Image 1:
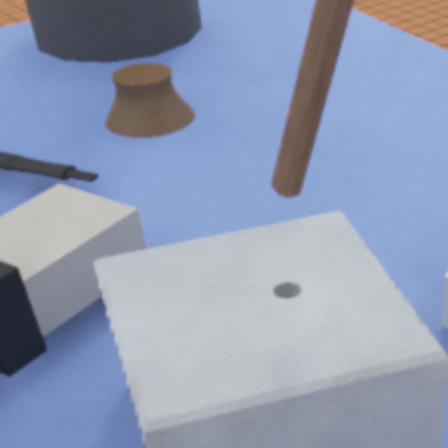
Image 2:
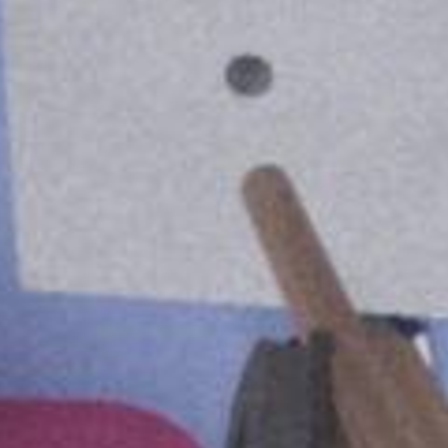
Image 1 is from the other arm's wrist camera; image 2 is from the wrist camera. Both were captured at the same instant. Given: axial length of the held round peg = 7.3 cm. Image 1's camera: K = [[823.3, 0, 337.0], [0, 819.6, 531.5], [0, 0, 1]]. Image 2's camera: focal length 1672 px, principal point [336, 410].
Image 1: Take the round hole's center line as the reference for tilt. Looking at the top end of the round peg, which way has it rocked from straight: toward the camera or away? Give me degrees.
Toward the camera, 7°
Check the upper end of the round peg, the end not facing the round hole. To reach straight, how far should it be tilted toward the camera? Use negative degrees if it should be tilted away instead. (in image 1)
-7°
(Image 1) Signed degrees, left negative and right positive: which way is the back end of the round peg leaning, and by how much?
+17°
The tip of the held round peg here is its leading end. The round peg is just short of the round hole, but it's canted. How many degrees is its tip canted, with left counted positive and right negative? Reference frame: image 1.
+17°
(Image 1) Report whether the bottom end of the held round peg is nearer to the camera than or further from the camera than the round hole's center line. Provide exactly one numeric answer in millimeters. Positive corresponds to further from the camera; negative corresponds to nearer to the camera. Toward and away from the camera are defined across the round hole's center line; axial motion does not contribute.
-2.6
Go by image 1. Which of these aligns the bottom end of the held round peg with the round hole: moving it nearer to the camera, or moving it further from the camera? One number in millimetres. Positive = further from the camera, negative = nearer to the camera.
2.6
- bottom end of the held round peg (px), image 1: [285, 190]
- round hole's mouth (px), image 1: [287, 290]
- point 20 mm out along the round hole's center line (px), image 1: [279, 200]
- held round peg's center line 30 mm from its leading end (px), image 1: [327, 28]
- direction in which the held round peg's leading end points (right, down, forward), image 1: [-0.28, 0.56, 0.78]
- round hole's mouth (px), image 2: [248, 75]
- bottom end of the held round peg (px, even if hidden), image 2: [264, 186]
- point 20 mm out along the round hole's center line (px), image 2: [240, 171]
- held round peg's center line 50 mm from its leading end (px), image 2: [361, 398]
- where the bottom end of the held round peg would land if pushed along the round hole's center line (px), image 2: [272, 74]
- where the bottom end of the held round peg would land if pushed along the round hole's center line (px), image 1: [293, 296]
